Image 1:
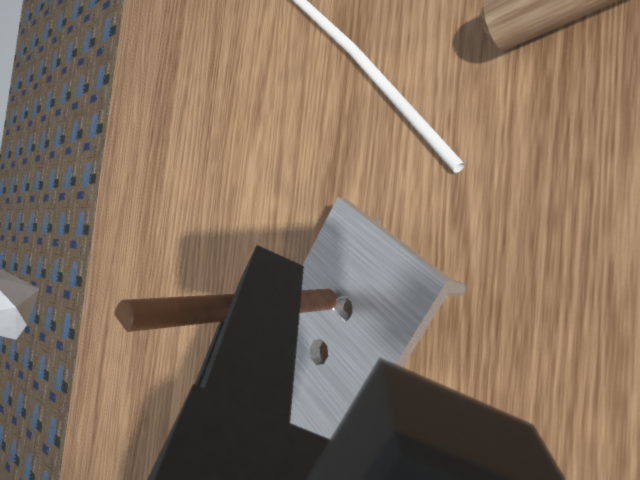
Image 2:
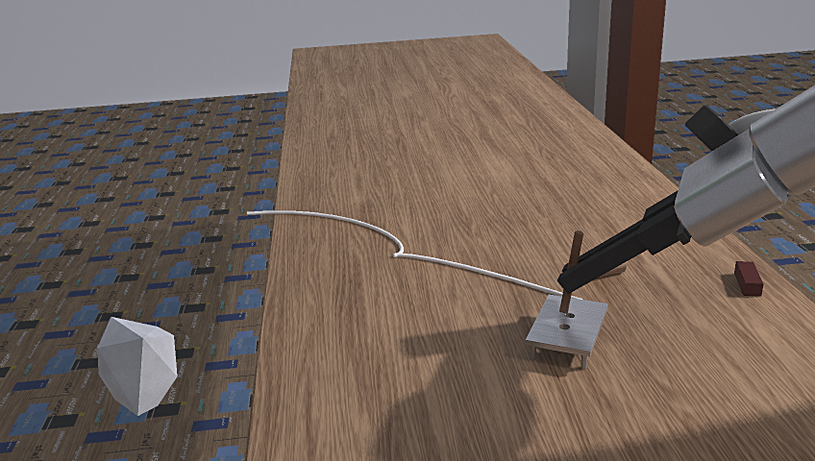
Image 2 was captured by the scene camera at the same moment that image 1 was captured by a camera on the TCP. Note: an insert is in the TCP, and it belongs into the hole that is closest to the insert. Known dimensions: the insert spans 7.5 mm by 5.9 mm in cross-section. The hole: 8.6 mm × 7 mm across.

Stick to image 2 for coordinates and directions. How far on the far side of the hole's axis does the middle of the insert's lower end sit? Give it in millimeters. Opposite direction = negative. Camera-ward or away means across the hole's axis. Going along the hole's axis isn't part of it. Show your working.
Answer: Image 2: tip at [563, 312], hole at [569, 315]
Image 1: tip at [328, 299], hole at [342, 309]
Let g be the gap along the axis, d the offset away from image 2's camera, and s the offset to the right in image 2
s ≈ -5.2 mm
In image 2 it looks 2.9 mm out along the axis: 0.85 g + 0.52 d = 2.9
In image 1 it looks -3.3 mm across the axis (down is positive): -0.91 d + 0.41 s = -3.3
Solving: g = 2.6 mm, d = 1.3 mm
=> 1.3
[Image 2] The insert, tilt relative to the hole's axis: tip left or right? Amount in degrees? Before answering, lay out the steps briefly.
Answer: Tip at [563, 312]
50 mm back along its center line: [573, 263]
If it were straight, that would be at [565, 261]
The difference has a component of 7.7 px right
At about 1.2 px/mm, that's 7.7 / 1.2 = 6.4 mm
Its rear end leans asin(6.4 / 50) = 7° that way, so its tip points left
=> Left, 7°
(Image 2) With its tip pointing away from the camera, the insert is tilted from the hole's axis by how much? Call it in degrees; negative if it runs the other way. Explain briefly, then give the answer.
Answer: If it were straight, the insert would be seen about 59° from end-on
It's seen about 58° from end-on
Its rear end leans 59 - 58 = 1° toward the camera, so its tip points away from the camera
=> 1
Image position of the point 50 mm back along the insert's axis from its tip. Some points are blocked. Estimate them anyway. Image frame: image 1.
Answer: [220, 308]
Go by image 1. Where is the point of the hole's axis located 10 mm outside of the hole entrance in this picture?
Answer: [323, 308]
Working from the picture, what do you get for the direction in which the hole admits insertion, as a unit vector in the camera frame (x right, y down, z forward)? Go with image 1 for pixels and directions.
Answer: [0.69, 0.12, 0.72]
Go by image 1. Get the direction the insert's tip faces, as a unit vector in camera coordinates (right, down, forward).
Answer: [0.60, 0.06, 0.79]
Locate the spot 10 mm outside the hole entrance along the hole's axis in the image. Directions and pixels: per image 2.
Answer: [569, 305]
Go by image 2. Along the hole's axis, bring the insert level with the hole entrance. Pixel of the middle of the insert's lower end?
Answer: [563, 314]
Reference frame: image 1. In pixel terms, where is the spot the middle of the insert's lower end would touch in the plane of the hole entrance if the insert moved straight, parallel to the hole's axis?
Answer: [333, 299]
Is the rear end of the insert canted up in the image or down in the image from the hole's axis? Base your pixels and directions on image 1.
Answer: Down
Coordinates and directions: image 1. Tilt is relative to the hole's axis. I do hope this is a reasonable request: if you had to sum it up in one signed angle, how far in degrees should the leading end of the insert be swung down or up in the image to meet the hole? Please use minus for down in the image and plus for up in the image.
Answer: -4°
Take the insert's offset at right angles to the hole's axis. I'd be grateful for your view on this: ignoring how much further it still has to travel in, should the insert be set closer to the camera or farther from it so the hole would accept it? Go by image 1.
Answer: closer
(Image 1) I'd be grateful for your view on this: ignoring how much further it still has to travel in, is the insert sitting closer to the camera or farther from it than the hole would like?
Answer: farther
